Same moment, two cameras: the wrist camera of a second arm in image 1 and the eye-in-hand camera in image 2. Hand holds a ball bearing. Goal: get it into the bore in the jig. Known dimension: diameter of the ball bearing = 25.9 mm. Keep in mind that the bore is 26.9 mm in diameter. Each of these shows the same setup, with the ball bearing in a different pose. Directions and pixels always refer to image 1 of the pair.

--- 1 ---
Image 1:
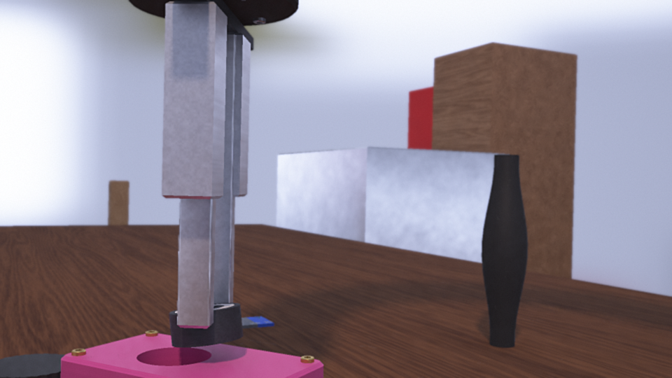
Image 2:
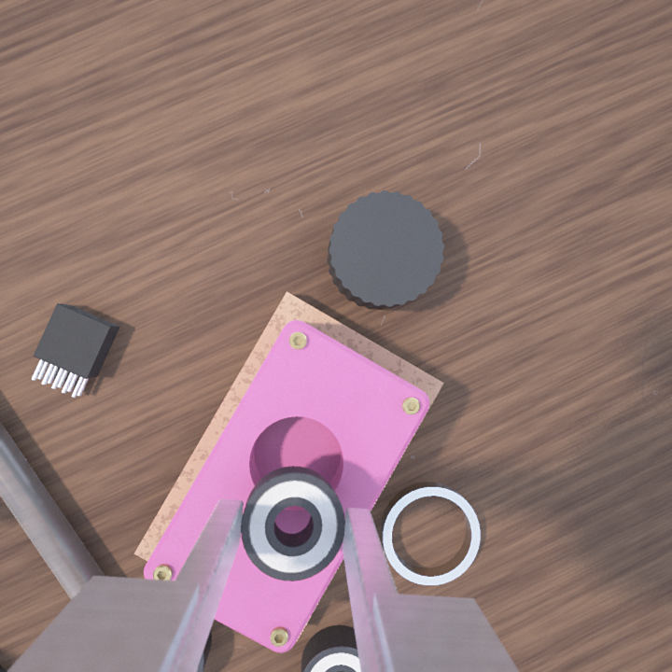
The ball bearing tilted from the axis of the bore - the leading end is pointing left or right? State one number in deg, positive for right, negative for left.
6.5
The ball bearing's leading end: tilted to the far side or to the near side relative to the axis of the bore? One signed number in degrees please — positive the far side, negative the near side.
-5.1
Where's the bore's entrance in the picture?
(174, 356)
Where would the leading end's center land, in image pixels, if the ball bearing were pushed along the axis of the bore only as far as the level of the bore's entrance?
(207, 357)

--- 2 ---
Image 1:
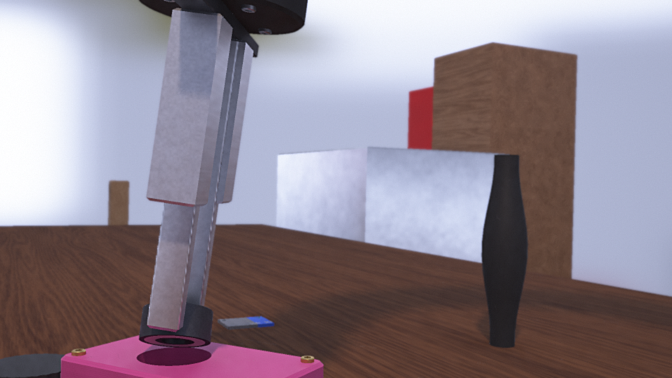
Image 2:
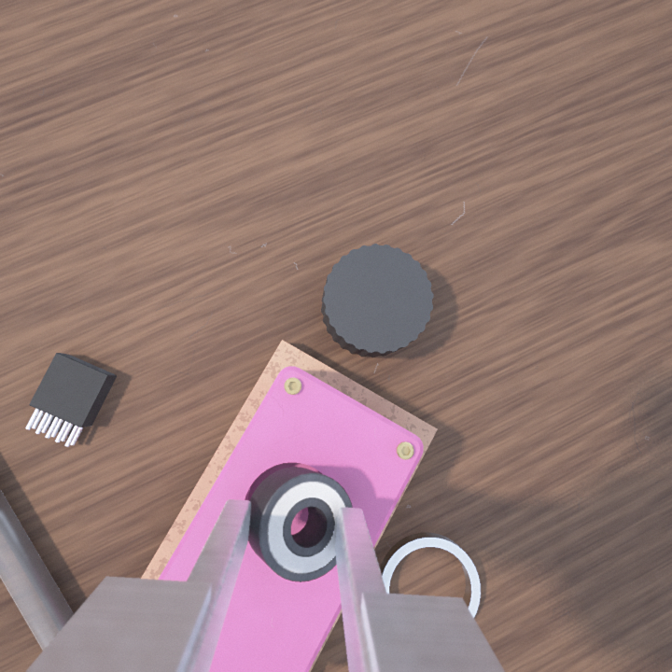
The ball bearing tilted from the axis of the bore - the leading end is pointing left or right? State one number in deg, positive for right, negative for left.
-5.0
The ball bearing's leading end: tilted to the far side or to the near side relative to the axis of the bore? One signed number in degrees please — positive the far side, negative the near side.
-23.1
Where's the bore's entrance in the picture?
(174, 356)
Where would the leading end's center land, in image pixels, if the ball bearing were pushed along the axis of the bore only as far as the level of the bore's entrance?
(174, 355)

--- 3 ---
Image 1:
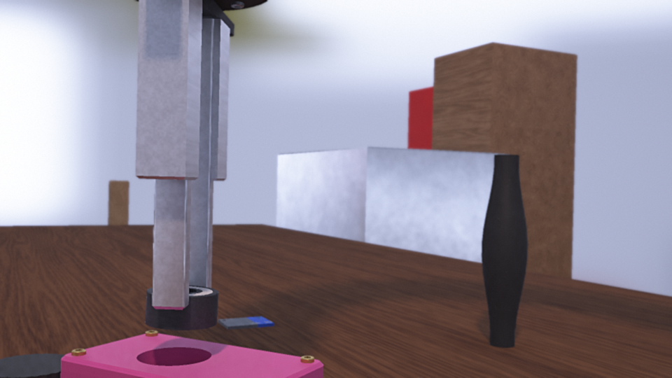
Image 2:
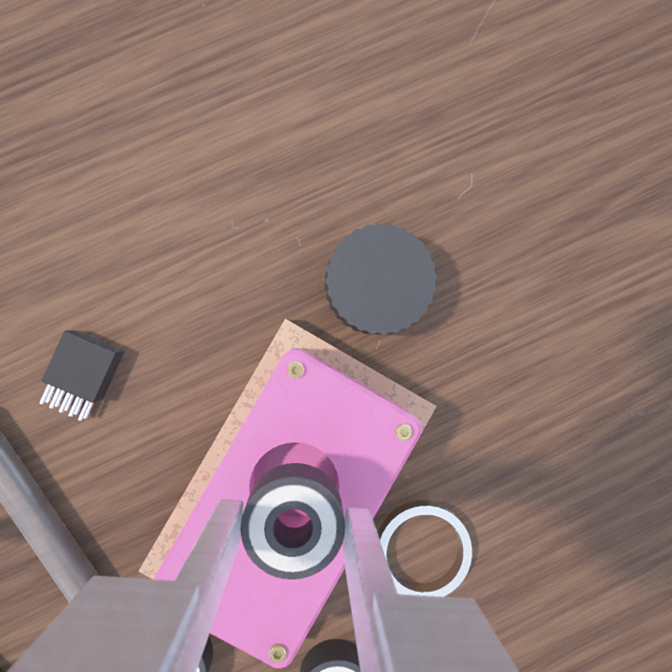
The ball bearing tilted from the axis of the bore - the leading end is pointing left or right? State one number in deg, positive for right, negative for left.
-1.9
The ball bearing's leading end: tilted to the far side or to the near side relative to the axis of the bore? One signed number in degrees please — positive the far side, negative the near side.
0.5
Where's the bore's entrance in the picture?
(174, 356)
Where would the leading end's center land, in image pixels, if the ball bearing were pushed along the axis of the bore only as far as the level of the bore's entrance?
(180, 355)

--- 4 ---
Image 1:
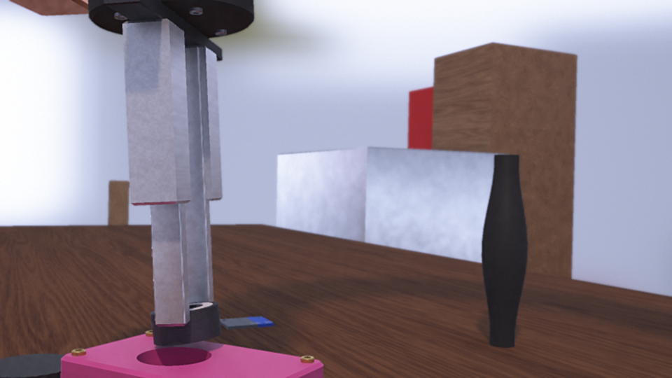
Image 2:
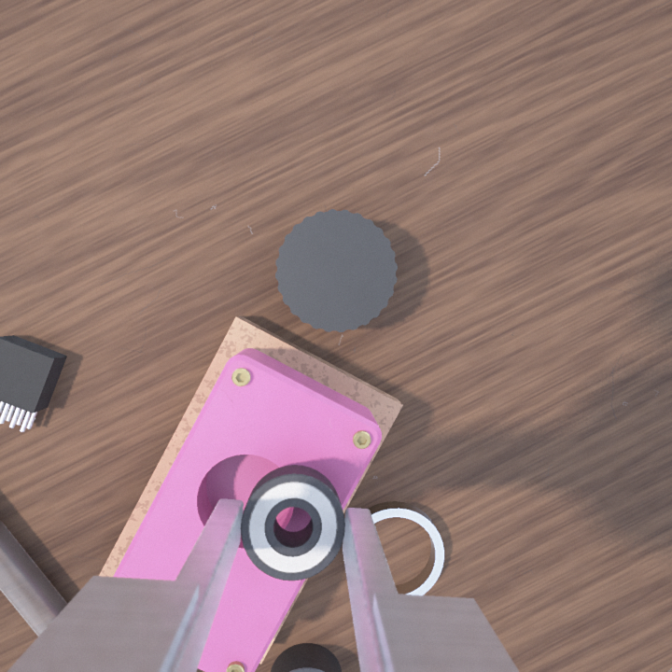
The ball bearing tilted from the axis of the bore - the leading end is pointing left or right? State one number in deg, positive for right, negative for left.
7.7
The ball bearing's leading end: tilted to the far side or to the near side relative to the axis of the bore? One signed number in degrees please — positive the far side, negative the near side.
-3.4
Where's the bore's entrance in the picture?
(174, 356)
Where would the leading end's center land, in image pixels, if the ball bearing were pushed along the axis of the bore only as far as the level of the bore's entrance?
(187, 347)

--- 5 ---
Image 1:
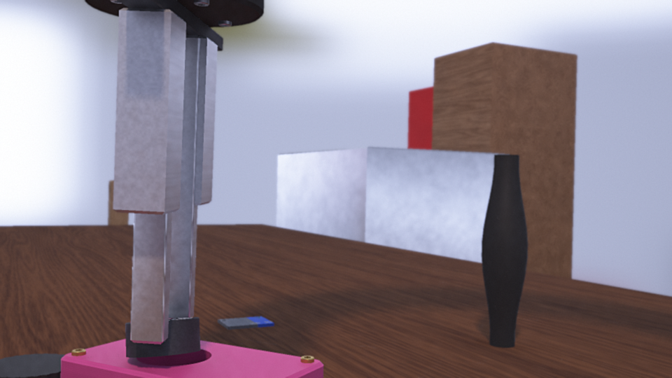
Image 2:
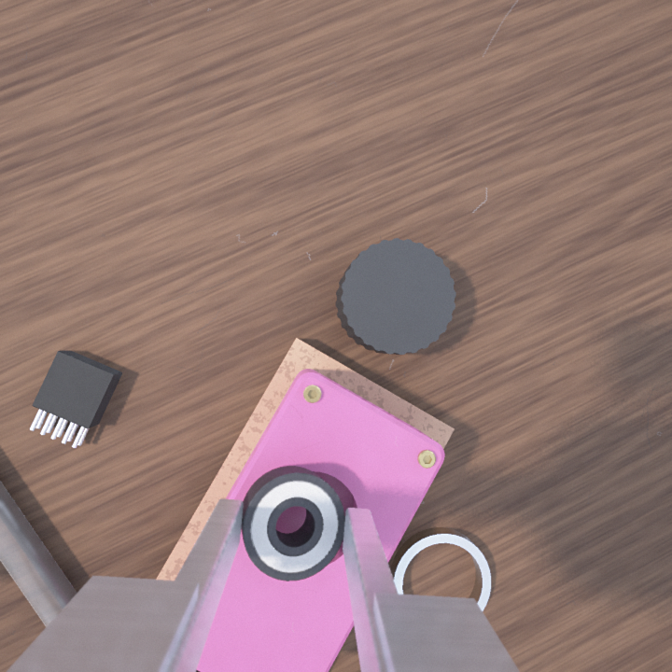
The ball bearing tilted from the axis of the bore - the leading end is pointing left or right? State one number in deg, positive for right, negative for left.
3.2
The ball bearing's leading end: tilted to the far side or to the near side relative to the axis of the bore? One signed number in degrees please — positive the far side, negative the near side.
-10.2
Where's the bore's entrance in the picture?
(174, 356)
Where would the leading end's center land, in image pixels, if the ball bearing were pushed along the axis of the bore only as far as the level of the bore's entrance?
(163, 360)
